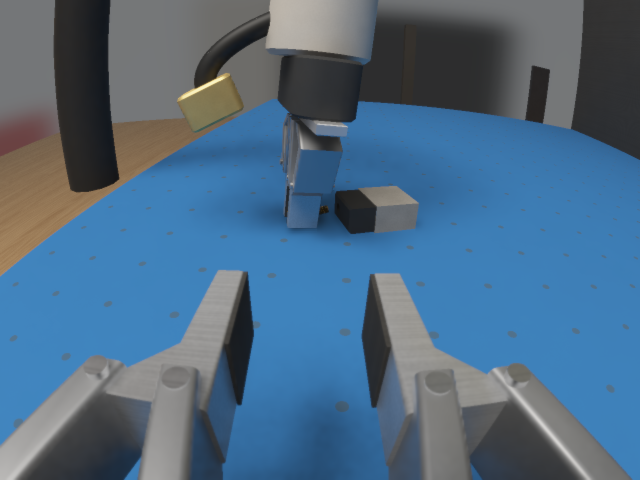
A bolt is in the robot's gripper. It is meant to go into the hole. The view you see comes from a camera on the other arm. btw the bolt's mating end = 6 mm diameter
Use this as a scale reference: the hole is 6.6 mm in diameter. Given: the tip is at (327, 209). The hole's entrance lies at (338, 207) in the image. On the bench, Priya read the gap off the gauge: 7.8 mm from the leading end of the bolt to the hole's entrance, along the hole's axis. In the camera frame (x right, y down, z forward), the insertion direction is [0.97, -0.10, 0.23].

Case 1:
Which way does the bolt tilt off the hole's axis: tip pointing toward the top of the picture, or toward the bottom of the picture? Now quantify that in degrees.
Unclear from this view: probably between 20° up and 8° down. A closer look or another angle would help.
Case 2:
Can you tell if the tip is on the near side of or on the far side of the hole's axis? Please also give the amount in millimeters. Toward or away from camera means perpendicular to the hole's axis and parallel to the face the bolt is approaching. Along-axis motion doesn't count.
Can't tell exactly from this view: somewhere between 4 mm to the near side and 7 mm to the far side. A closer look or another angle would help.
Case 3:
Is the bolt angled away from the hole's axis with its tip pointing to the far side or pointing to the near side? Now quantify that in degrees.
Hard to tell from this view: somewhere between 11° to the near side and 19° to the far side. I'd look again from closer, or from another side.
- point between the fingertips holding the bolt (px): (299, 220)
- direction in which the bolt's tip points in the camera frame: [0.95, -0.23, 0.23]
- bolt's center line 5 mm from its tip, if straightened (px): (320, 209)
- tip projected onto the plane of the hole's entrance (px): (337, 208)
